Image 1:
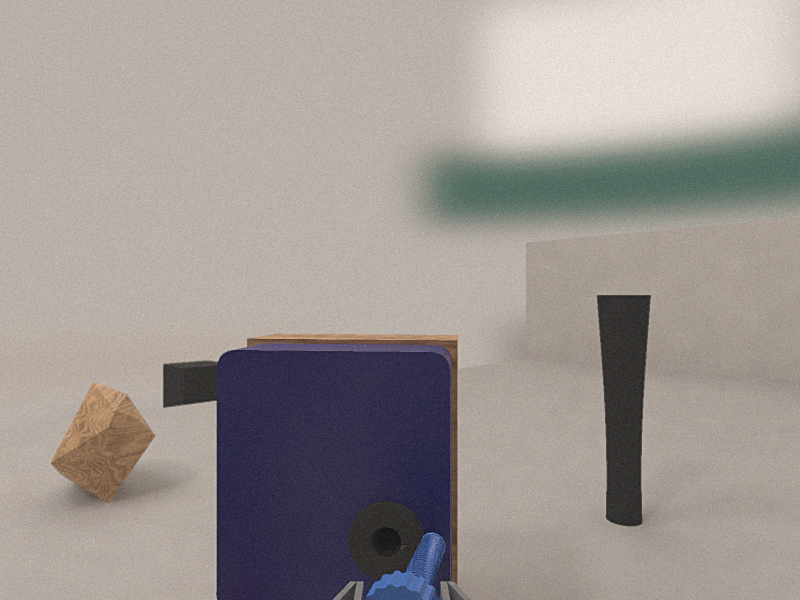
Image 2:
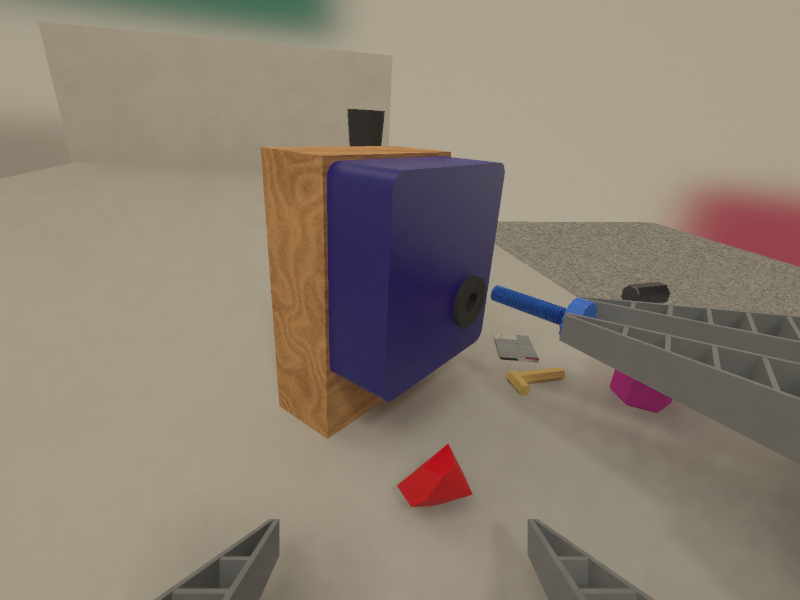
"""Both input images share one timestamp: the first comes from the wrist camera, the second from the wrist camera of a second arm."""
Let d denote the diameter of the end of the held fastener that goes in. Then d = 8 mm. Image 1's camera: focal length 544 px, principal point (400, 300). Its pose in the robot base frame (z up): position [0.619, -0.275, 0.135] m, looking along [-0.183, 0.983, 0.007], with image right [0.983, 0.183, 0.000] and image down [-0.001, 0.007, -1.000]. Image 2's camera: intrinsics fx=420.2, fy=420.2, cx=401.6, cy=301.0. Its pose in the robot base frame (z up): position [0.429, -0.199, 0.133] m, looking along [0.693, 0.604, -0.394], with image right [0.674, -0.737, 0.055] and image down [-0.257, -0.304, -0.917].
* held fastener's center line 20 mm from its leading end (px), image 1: (419, 576)
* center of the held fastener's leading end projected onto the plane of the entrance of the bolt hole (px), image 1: (433, 539)
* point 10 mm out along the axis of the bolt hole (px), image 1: (381, 557)
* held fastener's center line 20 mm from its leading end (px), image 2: (533, 306)
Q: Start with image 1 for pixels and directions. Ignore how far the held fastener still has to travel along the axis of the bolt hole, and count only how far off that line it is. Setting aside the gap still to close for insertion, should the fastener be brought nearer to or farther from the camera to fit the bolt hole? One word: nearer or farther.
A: farther
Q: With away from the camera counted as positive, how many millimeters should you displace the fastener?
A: 4.9 mm
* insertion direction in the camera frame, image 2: [-0.78, -0.29, 0.56]
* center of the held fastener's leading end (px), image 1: (433, 544)
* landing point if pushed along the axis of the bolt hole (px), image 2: (488, 290)
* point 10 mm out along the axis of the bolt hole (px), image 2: (492, 309)
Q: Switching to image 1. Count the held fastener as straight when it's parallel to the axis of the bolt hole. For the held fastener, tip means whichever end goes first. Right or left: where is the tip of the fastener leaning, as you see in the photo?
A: right
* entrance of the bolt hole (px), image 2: (472, 302)
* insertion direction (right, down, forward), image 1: [0.12, 0.01, 0.99]
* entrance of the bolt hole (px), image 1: (386, 543)
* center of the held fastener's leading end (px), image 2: (495, 292)
